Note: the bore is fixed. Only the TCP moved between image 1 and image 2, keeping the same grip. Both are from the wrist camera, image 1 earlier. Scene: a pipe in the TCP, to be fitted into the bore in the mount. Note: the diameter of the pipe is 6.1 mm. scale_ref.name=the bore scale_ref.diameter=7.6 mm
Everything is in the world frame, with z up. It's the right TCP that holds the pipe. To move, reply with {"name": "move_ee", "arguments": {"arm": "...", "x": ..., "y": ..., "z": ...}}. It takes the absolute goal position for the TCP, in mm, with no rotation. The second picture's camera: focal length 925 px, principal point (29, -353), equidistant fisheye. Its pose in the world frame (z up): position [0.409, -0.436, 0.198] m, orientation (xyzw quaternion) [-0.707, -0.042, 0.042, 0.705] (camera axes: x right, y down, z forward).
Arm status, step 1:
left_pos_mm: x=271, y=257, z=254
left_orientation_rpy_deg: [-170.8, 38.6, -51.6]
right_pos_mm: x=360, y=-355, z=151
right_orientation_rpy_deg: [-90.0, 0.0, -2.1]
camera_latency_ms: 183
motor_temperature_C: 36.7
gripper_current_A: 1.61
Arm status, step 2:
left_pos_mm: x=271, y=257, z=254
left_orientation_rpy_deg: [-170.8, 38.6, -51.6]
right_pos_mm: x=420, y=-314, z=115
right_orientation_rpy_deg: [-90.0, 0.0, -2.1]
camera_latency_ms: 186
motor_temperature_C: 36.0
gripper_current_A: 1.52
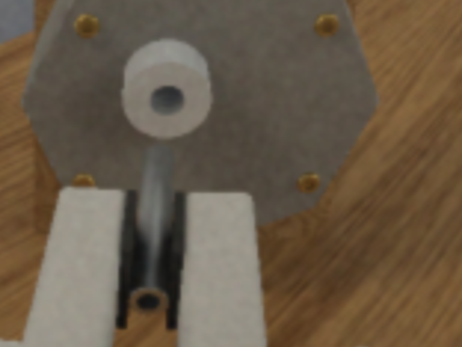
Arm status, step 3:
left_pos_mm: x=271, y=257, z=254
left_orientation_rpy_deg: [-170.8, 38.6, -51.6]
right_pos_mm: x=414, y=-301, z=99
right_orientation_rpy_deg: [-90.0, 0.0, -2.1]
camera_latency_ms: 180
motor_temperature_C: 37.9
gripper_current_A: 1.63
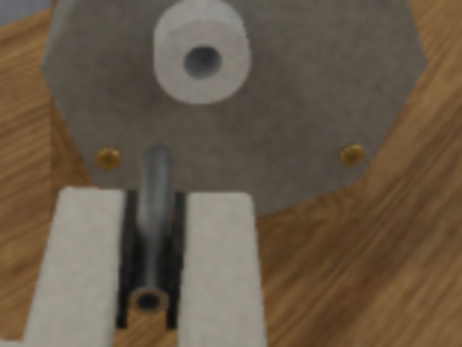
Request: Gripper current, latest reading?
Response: 1.63 A

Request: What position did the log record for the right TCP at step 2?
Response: x=420, y=-314, z=115
